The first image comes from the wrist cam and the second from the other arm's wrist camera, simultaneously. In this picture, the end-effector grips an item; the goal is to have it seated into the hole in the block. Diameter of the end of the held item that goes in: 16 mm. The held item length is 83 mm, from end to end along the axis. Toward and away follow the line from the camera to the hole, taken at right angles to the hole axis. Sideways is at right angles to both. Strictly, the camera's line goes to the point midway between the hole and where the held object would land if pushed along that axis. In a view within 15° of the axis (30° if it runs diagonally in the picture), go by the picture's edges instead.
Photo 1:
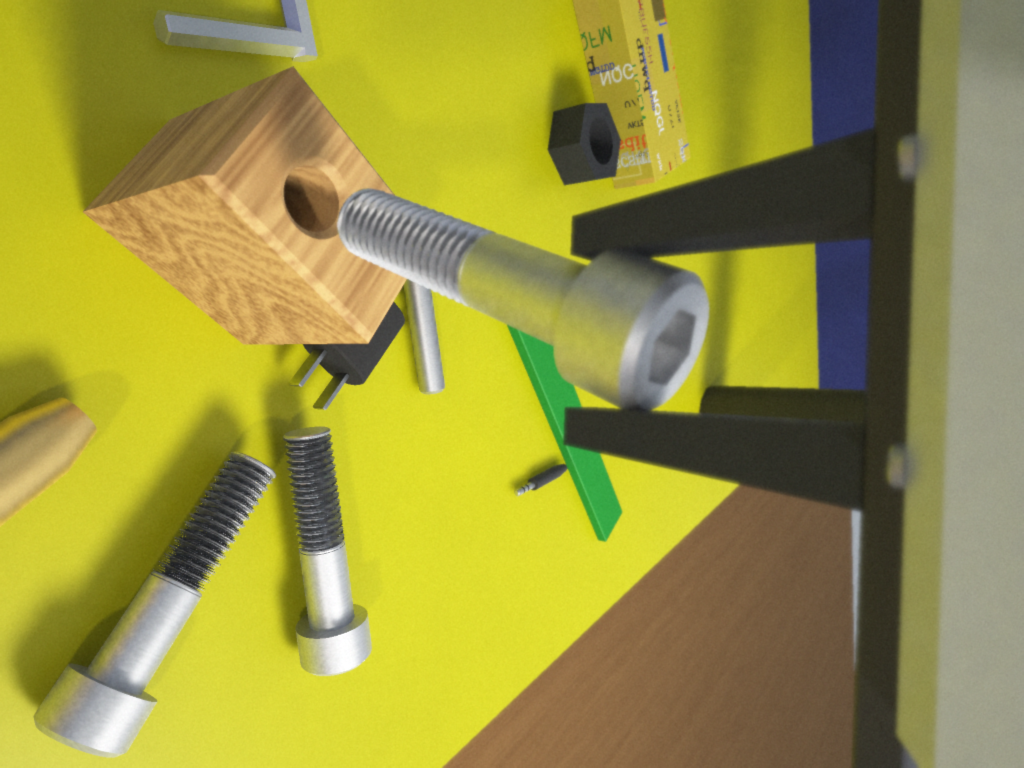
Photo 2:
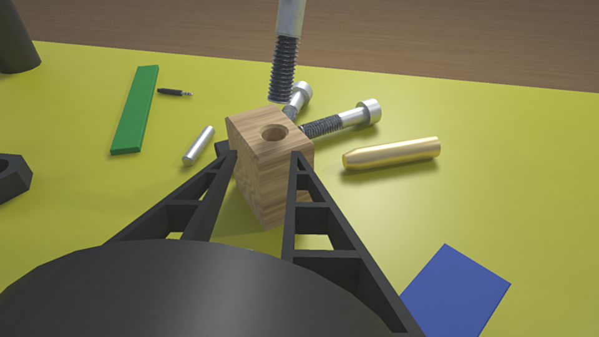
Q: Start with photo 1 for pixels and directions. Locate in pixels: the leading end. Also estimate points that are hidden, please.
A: [364, 221]
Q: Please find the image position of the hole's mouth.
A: [317, 197]
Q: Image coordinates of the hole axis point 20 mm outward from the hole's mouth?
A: [370, 186]
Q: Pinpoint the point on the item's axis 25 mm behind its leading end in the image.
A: [435, 250]
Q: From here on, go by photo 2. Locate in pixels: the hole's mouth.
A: [273, 132]
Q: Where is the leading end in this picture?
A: [278, 101]
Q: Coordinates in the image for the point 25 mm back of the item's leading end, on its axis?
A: [284, 61]
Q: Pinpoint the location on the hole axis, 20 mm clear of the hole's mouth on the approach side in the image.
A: [271, 105]
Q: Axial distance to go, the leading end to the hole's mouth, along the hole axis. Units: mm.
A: 19.0 mm
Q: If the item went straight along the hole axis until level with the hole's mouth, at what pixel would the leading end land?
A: [280, 126]
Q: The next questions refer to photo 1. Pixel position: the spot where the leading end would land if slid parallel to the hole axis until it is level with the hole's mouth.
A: [314, 230]
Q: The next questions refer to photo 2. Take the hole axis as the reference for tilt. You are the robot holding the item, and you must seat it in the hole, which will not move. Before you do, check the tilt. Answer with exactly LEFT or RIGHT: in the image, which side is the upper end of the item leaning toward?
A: RIGHT
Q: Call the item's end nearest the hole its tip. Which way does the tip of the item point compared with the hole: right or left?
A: Left
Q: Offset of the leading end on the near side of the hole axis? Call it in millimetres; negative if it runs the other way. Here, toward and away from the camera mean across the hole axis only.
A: -6.7
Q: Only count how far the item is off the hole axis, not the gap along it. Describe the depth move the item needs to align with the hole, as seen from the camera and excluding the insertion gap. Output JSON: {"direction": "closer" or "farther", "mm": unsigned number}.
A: {"direction": "closer", "mm": 6.7}
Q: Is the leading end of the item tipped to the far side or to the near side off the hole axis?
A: near side
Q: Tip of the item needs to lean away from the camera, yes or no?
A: Yes
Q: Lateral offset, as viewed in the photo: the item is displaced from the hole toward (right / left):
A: Right
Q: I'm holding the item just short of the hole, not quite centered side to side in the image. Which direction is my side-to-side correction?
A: Leftward.
